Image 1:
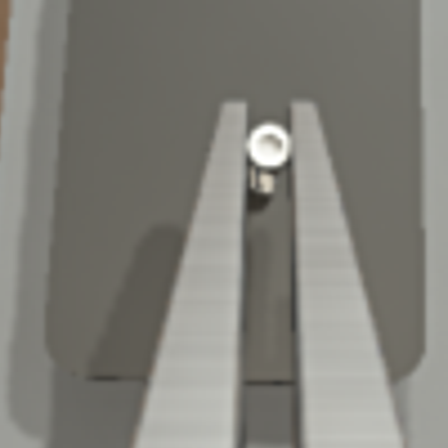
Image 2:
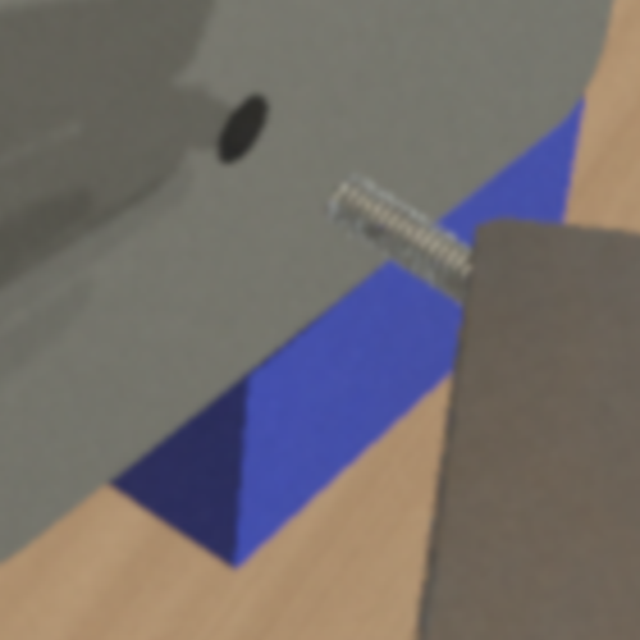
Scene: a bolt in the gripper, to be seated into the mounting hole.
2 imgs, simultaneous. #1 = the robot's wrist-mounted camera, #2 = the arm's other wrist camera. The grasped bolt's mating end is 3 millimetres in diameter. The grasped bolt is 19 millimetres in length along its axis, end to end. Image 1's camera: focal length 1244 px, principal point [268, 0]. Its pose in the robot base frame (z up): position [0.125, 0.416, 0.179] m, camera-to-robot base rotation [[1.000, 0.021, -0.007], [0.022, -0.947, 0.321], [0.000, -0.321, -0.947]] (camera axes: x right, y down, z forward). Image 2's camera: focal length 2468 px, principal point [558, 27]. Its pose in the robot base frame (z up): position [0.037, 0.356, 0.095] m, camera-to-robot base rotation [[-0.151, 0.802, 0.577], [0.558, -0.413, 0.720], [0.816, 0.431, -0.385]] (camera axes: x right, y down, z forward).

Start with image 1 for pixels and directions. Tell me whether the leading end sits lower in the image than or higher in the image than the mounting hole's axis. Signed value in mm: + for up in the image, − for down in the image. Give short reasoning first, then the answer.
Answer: Leading end at [263, 180], mounting hole at [252, 195]
Gap along the axis ≈ 6.6 mm
Pushed straight in, it lands at [263, 190]
Its miss has a component of 5.0 px up in the image
Scale that way ≈ 8.35 px/mm
Offset = 5.0 / 8.35 = 0.6 mm
Final answer: 0.6
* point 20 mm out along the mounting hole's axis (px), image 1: [249, 162]
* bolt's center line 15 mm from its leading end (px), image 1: [267, 154]
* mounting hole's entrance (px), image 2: [242, 129]
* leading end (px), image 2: [342, 197]
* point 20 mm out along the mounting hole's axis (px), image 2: [540, 302]
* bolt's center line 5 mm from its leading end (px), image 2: [414, 243]
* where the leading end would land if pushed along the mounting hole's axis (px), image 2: [248, 143]
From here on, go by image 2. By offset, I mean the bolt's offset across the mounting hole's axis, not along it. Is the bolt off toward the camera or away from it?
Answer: away
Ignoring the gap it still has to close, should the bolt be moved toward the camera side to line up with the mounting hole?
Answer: Yes
